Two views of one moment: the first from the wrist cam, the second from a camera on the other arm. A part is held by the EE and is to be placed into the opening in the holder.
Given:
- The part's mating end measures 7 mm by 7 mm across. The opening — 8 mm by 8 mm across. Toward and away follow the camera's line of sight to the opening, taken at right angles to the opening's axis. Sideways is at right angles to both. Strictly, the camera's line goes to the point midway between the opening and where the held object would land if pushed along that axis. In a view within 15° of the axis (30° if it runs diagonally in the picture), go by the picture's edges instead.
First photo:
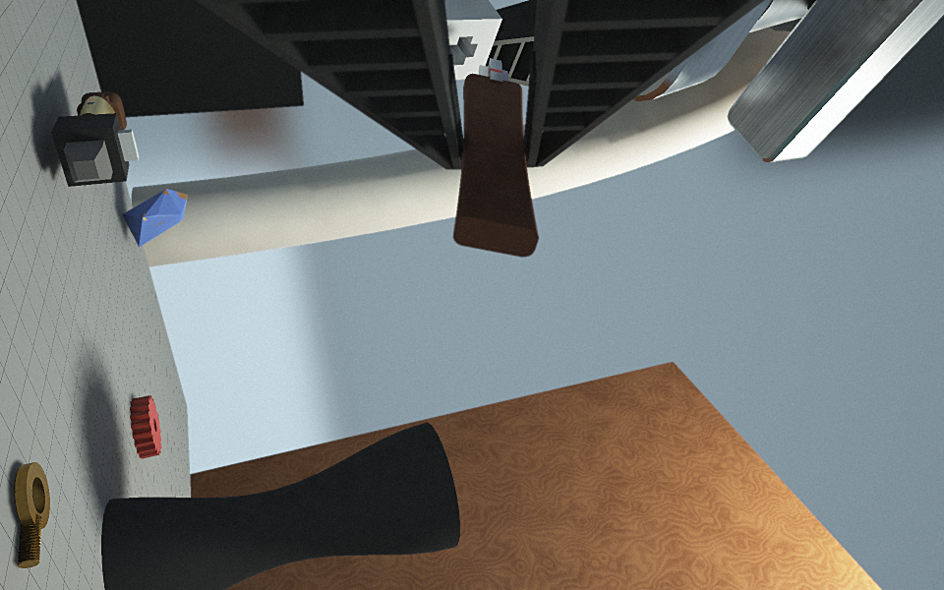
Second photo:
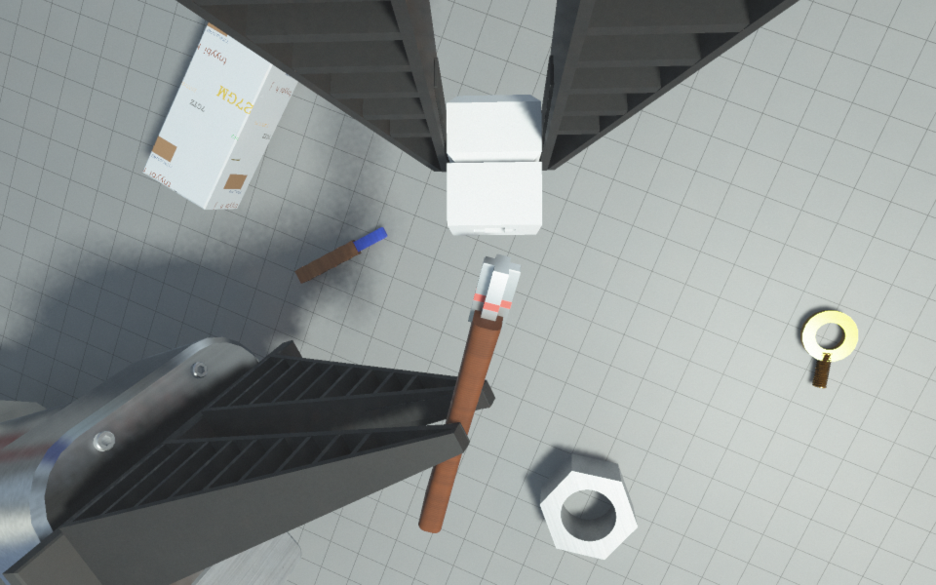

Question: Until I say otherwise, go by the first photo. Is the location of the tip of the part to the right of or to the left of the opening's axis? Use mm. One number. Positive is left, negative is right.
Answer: -3.0

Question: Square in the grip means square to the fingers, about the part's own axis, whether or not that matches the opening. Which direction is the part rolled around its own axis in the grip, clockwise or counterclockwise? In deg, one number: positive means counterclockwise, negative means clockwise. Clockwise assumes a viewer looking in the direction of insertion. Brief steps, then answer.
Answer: Across its leading end, its midline runs from (478, 70) to (506, 76)
Square in the fingers, that would run from (477, 73) to (506, 72)
So it's rolled about 15° clockwise
So: -15

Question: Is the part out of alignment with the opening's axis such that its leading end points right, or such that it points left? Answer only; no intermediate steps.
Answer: Right

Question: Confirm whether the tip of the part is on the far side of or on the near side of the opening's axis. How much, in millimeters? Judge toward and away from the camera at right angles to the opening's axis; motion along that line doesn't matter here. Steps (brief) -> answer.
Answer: The first photo: leading end at (492, 73), opening at (461, 51)
The second photo: leading end at (502, 263), opening at (494, 230)
Let g be the gap along the axis, d the offset away from the first photo's camera, and s the offset to the right in the first photo
s ≈ 3.0 mm
In the first photo it looks 8.4 mm out along the axis: 0.74 g + 0.67 d - 0.01 s = 8.4
In the second photo it looks 6.1 mm out along the axis: 0.99 g - 0.08 d - 0.08 s = 6.1
Solving: g = 6.8 mm, d = 5.1 mm
So: 5.1 mm to the far side

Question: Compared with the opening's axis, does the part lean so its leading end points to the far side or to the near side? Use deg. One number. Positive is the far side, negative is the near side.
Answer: 34

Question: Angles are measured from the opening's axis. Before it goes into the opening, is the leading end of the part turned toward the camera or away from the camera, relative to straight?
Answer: away
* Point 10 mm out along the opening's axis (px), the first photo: (480, 78)
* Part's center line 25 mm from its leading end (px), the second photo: (473, 367)
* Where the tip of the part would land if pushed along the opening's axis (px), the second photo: (502, 226)
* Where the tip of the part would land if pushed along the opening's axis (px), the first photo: (479, 55)
